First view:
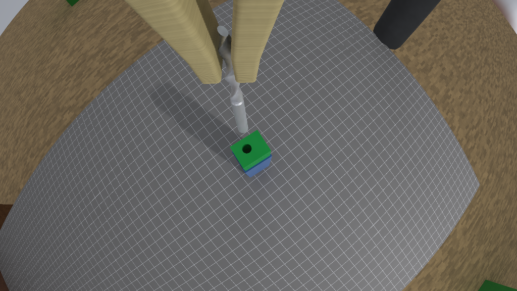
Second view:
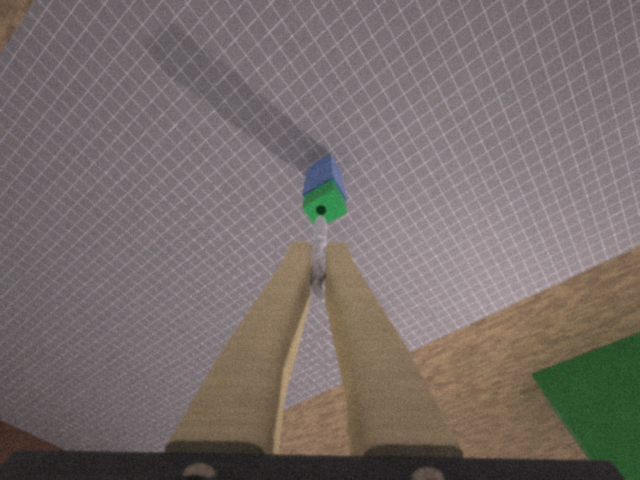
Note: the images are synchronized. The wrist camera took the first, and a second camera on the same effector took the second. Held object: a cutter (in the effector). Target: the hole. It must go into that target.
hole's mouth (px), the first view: (246, 148)
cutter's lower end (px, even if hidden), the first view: (243, 128)
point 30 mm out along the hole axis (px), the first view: (244, 142)
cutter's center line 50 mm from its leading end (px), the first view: (235, 92)
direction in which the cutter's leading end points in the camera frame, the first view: [0.01, 0.31, 0.95]
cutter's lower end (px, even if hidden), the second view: (320, 221)
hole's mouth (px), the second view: (321, 210)
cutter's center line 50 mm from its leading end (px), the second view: (319, 247)
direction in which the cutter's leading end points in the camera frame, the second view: [0.01, -0.34, 0.94]
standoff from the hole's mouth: 40.6 mm
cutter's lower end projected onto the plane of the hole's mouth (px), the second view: (321, 201)
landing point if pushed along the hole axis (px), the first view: (246, 140)
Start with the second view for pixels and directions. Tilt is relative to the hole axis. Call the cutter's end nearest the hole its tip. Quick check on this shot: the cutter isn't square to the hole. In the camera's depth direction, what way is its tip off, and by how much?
Away from the camera, 8.2°
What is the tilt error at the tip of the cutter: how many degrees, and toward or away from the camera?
8.2° away from the camera
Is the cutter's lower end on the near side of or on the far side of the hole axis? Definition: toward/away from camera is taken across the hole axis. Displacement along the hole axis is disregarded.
near side
